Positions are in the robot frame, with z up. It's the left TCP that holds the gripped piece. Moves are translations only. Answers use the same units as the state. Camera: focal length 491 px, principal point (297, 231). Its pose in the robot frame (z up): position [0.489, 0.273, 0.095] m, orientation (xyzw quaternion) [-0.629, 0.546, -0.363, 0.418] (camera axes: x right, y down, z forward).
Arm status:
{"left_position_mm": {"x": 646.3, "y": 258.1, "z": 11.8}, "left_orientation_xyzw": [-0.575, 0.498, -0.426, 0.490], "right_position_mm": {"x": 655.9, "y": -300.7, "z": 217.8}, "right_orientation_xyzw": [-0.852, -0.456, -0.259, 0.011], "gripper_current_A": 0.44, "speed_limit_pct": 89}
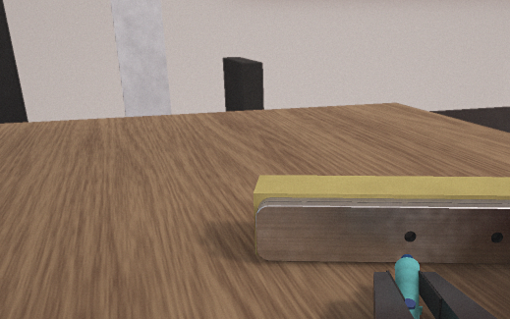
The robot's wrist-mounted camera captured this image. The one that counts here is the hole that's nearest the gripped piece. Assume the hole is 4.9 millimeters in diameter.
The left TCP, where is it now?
{"x": 646.3, "y": 258.1, "z": 11.8}
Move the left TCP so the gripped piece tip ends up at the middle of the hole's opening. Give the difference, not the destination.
{"x": 22.5, "y": -2.7, "z": -0.4}
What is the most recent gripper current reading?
0.44 A
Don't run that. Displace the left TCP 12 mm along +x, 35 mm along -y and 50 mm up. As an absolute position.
{"x": 658.3, "y": 223.1, "z": 61.8}
